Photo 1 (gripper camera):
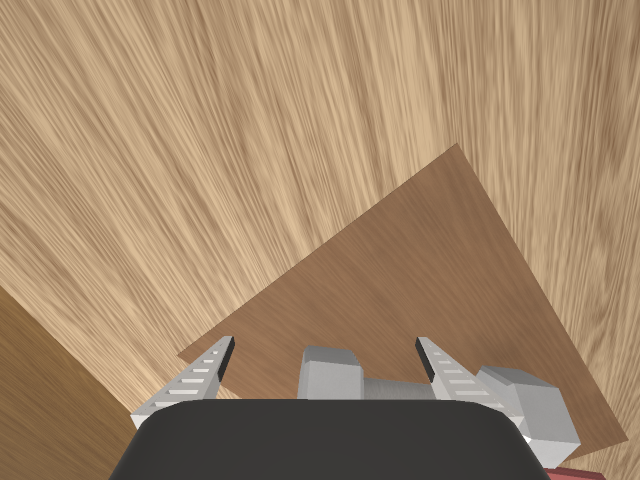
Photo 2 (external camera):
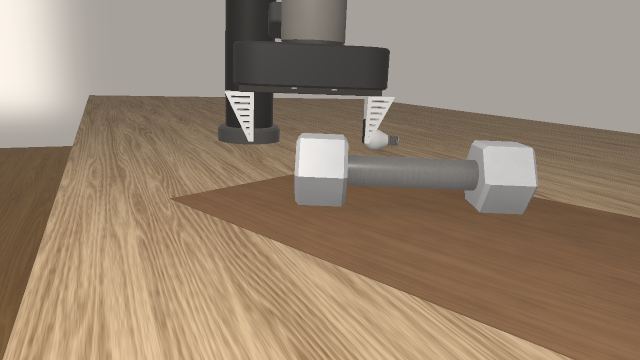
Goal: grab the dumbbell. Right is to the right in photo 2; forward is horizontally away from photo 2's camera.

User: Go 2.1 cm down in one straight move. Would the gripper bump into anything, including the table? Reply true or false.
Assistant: false
